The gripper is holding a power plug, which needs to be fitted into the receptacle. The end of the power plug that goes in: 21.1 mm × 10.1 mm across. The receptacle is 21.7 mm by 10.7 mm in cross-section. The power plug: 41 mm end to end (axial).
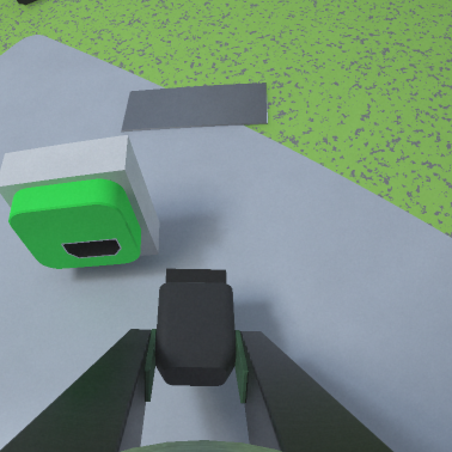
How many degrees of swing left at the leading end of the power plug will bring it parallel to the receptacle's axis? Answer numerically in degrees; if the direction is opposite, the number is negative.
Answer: 2

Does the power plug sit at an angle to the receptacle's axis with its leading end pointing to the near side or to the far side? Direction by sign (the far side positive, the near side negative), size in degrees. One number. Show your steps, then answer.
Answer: If it were straight, the power plug would be seen about 62° from end-on
It's seen about 48° from end-on
Its tail end leans 62 - 48 = 14° to the near side, so its leading end points to the far side
Final answer: 14

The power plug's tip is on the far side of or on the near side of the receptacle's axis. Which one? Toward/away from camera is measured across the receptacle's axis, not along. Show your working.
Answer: Leading end at (195, 278), receptacle at (92, 249)
Gap along the axis ≈ 16.9 mm
Pushed straight in, it lands at (195, 238)
Its miss has a component of 15.1 px to the near side
Scale that way ≈ 1.38 px/mm
Offset = 15.1 / 1.38 = 10.9 mm
Final answer: Near side

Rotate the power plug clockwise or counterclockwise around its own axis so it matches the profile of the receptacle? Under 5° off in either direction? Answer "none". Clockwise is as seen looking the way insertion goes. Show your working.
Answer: Across its leading end, its midline runs from (166, 277) to (225, 278)
Matched to the receptacle, that would run from (167, 281) to (225, 275)
So it's rolled about 10° clockwise
Final answer: Counterclockwise
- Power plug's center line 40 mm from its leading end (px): (195, 373)
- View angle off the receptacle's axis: 59°
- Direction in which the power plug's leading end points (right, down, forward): [0.03, -0.69, 0.73]
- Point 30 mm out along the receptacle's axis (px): (86, 319)
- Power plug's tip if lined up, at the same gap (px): (89, 287)
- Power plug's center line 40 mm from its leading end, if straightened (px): (197, 385)
